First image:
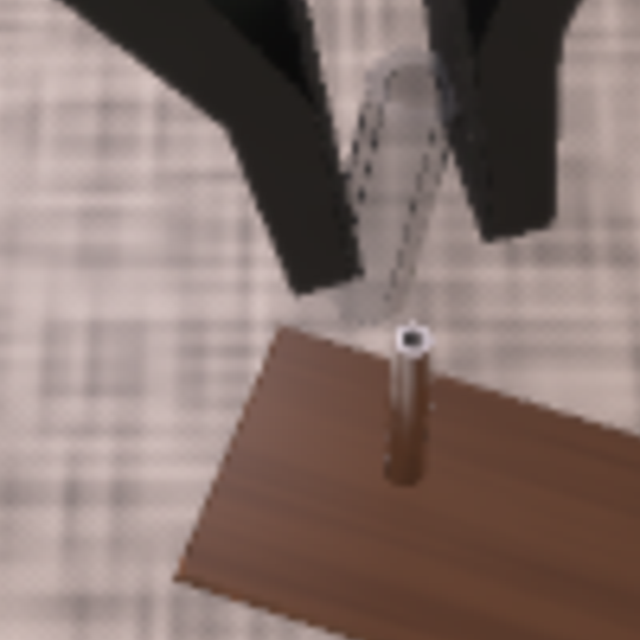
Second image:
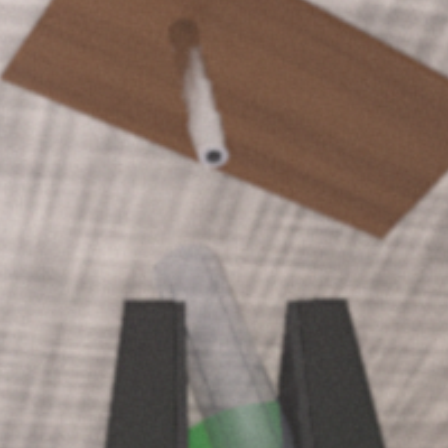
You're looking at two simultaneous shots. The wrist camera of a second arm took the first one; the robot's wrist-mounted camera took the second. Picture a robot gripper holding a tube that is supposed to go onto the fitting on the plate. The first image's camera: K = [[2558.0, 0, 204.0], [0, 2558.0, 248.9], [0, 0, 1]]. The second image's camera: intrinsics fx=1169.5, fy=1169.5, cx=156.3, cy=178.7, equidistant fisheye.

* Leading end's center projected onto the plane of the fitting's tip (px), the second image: [167, 175]

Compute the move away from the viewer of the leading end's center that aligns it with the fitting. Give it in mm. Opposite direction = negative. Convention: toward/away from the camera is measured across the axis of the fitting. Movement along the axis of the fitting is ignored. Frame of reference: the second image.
-2

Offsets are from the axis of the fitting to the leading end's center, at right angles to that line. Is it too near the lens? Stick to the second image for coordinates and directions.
No
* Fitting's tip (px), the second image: [213, 156]
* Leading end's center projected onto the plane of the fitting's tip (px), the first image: [362, 373]
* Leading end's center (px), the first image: [365, 287]
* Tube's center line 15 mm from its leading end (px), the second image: [221, 362]
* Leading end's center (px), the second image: [185, 268]
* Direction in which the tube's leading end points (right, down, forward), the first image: [-0.09, 0.57, 0.82]
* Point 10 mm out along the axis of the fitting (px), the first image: [416, 287]
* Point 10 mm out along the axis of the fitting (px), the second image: [226, 210]
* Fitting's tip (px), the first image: [413, 339]
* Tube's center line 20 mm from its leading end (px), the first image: [397, 160]
